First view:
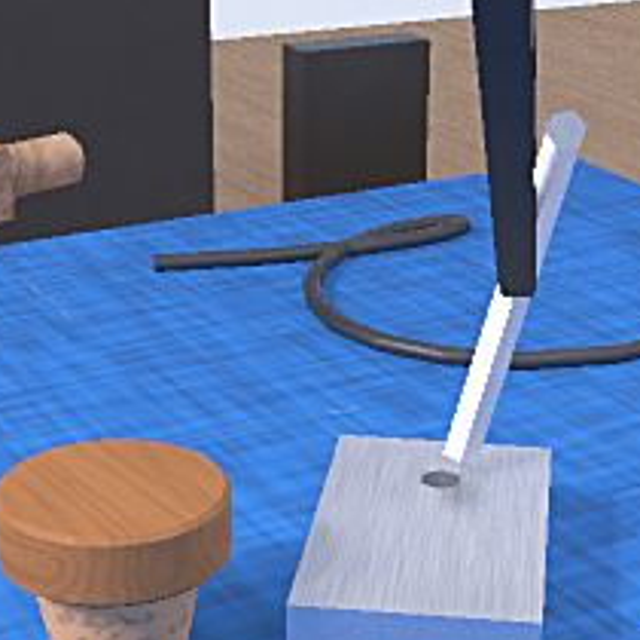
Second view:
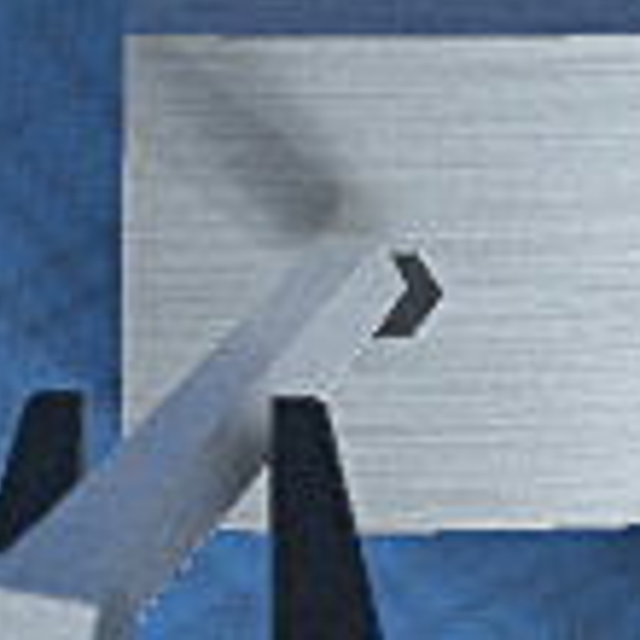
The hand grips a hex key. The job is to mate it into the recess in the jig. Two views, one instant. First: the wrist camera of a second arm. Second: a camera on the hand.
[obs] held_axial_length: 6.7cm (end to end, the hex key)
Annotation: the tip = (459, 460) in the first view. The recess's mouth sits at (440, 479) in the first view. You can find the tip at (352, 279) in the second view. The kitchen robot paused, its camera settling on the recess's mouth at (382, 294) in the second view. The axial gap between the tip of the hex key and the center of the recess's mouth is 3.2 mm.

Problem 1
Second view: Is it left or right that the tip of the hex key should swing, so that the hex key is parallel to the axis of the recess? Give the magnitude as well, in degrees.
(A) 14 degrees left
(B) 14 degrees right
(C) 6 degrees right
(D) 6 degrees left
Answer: A
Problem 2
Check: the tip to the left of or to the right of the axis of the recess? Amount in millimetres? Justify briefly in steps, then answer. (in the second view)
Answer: Tip at (352, 279), recess at (382, 294)
Gap along the axis ≈ 3.2 mm
Pushed straight in, it lands at (350, 256)
Its miss has a component of 28.3 px left
Scale that way ≈ 15.07 px/mm
Offset = 28.3 / 15.07 = 1.9 mm
So: 1.9 mm left
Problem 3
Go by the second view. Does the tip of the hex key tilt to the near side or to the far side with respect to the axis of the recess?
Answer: Far side
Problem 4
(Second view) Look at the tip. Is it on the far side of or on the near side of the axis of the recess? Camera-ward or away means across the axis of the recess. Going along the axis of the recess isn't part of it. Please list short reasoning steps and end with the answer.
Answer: The second view: tip at (352, 279), recess at (382, 294)
The first view: tip at (459, 460), recess at (440, 479)
Let g be the gap along the axis, d the offset away from the second view's camera, and s the offset to the right in the second view
s ≈ -1.9 mm
In the second view it looks -1.2 mm out along the axis: 0.53 g + 0.85 d + 0.01 s = -1.2
In the first view it looks 3.7 mm out along the axis: 0.9 g - 0.02 d - 0.43 s = 3.7
Solving: g = 3.1 mm, d = -3.3 mm
So: Near side
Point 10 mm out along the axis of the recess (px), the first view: (442, 430)
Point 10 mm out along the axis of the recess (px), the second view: (389, 372)
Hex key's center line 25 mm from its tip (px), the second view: (254, 392)
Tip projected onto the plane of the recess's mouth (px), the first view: (458, 475)
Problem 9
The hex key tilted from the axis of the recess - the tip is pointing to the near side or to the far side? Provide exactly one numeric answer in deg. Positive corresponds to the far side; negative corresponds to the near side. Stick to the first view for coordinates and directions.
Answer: -15
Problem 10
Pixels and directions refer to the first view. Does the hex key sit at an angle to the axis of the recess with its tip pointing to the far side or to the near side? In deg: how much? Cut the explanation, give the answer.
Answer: 15 degrees to the near side
